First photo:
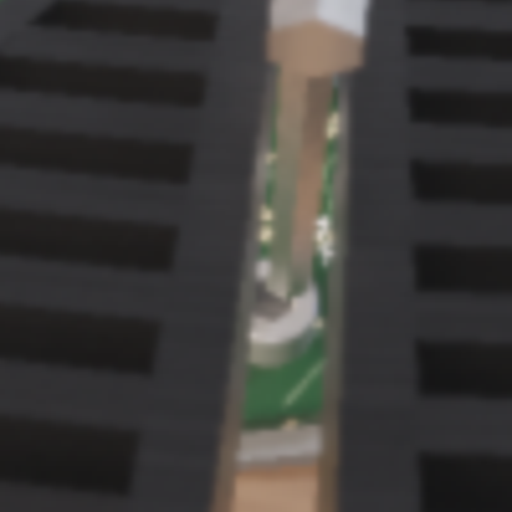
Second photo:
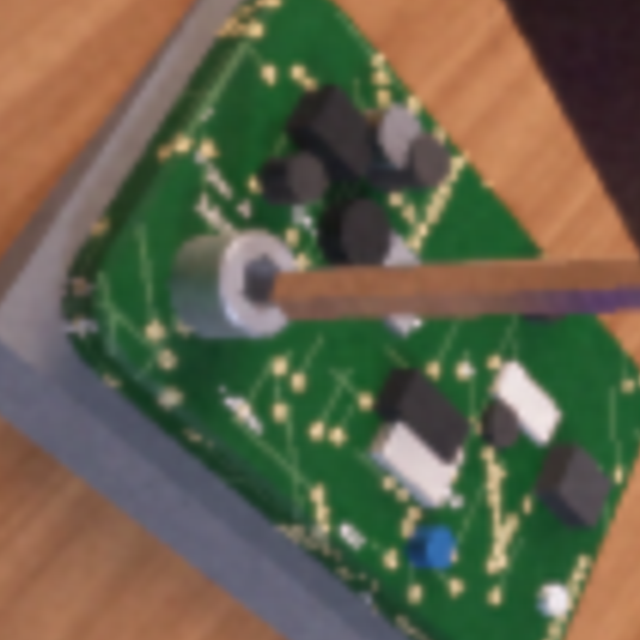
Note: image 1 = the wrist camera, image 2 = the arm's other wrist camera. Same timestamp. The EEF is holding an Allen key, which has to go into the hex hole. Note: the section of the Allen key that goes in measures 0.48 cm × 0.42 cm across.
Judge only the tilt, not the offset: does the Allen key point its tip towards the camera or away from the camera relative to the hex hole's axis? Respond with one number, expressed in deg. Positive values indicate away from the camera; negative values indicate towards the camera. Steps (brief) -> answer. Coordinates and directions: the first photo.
If it were straight, the Allen key would be seen about 25° from end-on
It's seen about 26° from end-on
Its tail end leans 26 - 25 = 1° away from the camera, so its tip points towards the camera
Final answer: -1

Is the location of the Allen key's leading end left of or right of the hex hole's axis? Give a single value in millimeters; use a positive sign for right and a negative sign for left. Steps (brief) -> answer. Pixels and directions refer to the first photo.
Tip at (288, 281), hex hole at (271, 298)
Gap along the axis ≈ 4.4 mm
Pushed straight in, it lands at (287, 299)
Its miss has a component of 16.3 px right
Scale that way ≈ 9.97 px/mm
Offset = 16.3 / 9.97 = 1.6 mm
Final answer: 1.6

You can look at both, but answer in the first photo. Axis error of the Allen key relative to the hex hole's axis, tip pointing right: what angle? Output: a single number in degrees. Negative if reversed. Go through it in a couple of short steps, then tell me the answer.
Tip at (288, 281)
30 mm back along its center line: (302, 123)
If it were straight, that would be at (299, 128)
The difference has a component of 2.9 px right
At about 12.11 px/mm, that's 2.9 / 12.11 = 0.2 mm
Its tail end leans asin(0.2 / 30) = 0° that way
Final answer: 0

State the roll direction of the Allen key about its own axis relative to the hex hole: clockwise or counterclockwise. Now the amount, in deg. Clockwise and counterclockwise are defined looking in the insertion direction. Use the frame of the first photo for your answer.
Can't tell exactly from this view: somewhere between 32° clockwise and 3° clockwise. A closer look or another angle would help.
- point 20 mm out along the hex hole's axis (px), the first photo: (275, 207)
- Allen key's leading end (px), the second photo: (289, 293)
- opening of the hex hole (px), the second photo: (263, 283)
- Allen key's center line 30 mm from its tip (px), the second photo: (562, 285)
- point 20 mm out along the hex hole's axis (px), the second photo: (433, 273)
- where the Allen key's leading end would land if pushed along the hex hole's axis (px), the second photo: (253, 295)
